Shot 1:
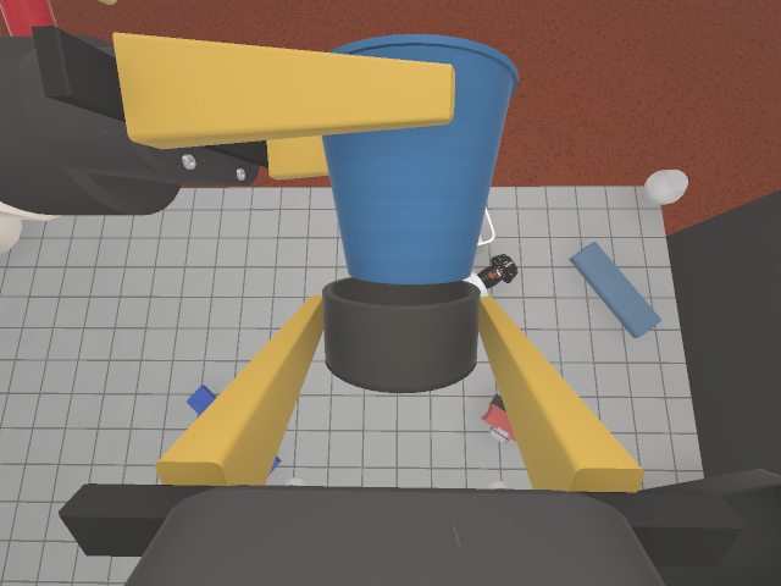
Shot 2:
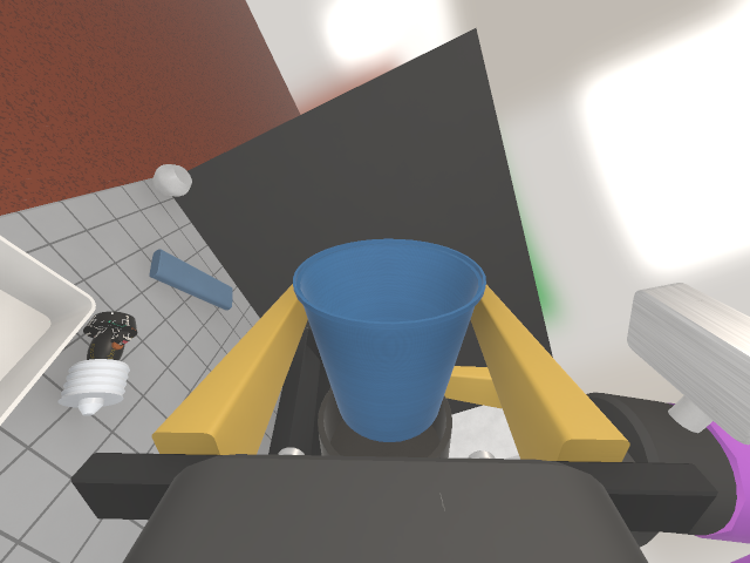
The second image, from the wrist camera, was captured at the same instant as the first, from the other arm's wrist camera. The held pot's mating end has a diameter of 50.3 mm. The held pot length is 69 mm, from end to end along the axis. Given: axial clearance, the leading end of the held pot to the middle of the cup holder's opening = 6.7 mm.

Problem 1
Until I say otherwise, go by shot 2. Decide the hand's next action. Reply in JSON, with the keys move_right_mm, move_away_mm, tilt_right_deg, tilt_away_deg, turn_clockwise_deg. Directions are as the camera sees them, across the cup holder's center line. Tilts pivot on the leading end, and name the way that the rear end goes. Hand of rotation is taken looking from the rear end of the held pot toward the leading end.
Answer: {"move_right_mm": -2.0, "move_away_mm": -3.4, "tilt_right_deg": 0, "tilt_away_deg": 0, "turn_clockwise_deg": 0}

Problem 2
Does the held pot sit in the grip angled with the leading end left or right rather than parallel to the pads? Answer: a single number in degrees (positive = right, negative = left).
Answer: 0
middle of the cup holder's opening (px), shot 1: (401, 286)
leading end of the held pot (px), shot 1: (409, 271)
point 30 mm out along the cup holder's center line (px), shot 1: (401, 214)
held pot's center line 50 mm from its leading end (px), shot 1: (410, 143)
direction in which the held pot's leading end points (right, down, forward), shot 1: [0.00, 0.98, 0.20]
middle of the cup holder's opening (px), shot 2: (384, 410)
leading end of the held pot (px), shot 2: (388, 395)
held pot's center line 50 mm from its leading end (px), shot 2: (388, 309)
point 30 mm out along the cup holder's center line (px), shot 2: (384, 363)
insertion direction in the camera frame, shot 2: [0.01, 0.90, 0.43]
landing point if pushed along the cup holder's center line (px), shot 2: (388, 405)
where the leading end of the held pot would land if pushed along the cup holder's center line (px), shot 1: (409, 287)

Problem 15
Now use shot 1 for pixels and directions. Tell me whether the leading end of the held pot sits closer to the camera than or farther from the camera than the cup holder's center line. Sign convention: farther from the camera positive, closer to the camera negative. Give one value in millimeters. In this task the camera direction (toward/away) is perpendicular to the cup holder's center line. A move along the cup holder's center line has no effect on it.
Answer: -2
